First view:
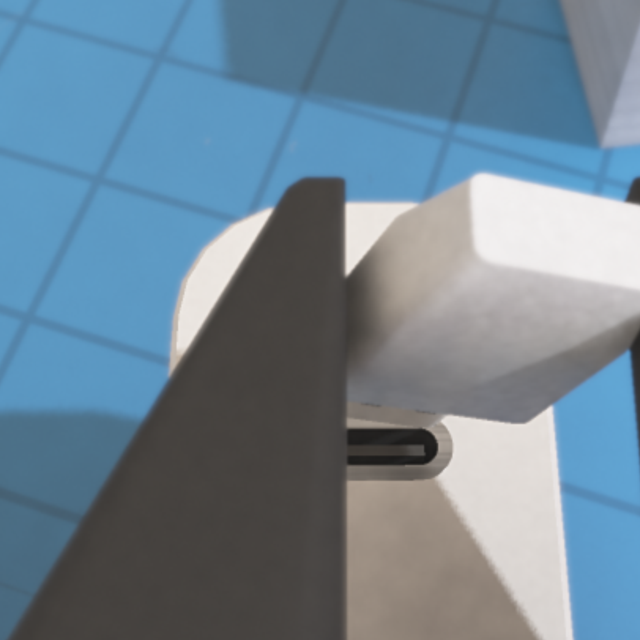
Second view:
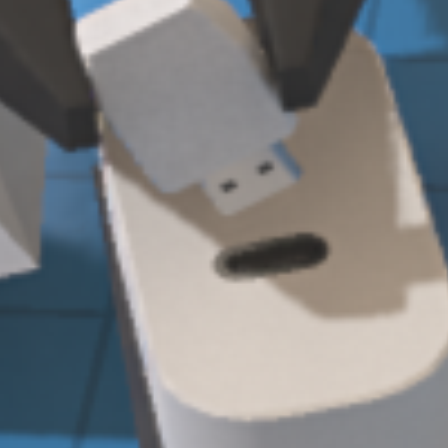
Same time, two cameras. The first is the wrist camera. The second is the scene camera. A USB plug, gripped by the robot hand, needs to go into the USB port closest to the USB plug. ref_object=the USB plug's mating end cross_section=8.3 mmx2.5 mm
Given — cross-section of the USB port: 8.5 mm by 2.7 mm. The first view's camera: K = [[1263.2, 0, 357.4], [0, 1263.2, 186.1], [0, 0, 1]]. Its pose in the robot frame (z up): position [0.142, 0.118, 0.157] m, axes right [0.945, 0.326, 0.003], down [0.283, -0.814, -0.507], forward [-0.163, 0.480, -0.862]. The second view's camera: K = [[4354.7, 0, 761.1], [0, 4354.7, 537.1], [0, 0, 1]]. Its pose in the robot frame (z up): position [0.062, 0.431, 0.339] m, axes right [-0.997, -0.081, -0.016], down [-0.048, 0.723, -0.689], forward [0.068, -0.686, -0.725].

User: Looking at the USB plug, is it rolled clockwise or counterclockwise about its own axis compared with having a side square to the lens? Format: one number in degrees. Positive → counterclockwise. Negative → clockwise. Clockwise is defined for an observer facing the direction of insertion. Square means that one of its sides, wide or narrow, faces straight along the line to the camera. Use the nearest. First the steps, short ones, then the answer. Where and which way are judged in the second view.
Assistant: Across its tip, its midline runs from (221, 211) to (302, 171)
Square to the camera, that would run from (224, 218) to (299, 164)
So it's rolled about 14° clockwise
Answer: -14
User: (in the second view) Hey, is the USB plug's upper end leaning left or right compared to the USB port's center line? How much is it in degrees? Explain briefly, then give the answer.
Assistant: Tip at (261, 191)
20 mm back along its center line: (157, 46)
If it were straight, that would be at (238, 17)
The difference has a component of 84.5 px left
At about 11.73 px/mm, that's 84.5 / 11.73 = 7.2 mm
Its upper end leans asin(7.2 / 20) = 21° that way, so its tip points right
Answer: Left, 21 degrees
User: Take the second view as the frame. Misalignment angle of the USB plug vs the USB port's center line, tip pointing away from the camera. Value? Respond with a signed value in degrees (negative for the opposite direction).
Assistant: 3
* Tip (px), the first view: (380, 405)
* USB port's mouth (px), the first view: (377, 446)
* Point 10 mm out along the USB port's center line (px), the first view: (380, 394)
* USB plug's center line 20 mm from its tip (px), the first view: (526, 272)
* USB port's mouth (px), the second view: (271, 257)
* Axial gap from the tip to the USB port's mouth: 8.0 mm
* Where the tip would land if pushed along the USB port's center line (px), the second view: (270, 257)
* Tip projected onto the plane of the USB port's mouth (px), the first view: (378, 446)
